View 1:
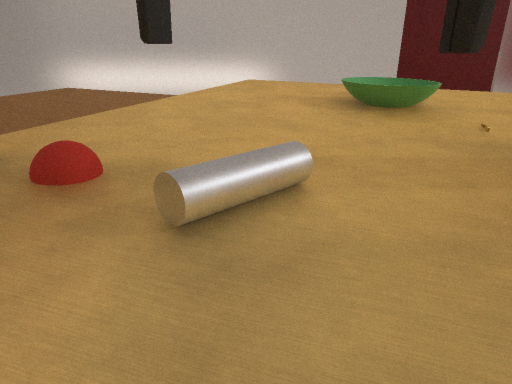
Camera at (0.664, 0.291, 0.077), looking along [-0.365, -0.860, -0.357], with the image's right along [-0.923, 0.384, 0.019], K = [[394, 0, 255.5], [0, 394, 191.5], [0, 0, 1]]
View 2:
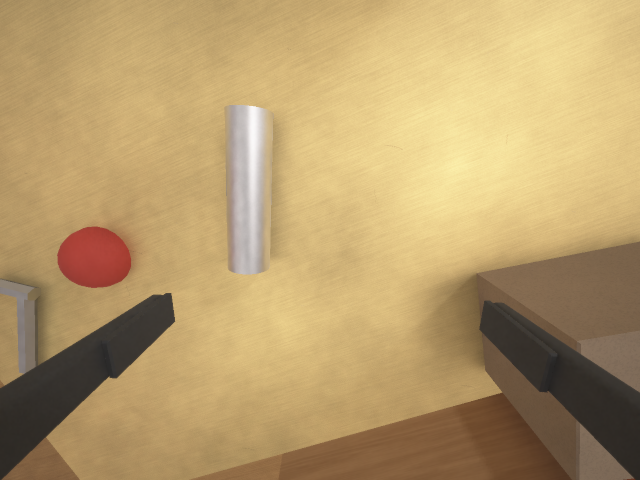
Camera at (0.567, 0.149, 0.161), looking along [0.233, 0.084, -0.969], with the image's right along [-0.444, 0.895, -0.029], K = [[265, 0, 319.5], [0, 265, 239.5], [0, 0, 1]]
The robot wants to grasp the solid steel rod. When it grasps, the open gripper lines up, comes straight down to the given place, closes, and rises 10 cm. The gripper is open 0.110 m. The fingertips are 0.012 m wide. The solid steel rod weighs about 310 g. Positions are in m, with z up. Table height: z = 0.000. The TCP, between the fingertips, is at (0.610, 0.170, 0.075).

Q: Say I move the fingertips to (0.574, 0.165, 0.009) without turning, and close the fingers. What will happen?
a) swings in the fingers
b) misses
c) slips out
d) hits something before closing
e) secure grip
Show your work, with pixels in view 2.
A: Open fingertips: (251, 194) and (445, 197)
Their height above the table: 0.009 m
Way in: a finger hits the solid steel rod at (242, 207).
Answer: d
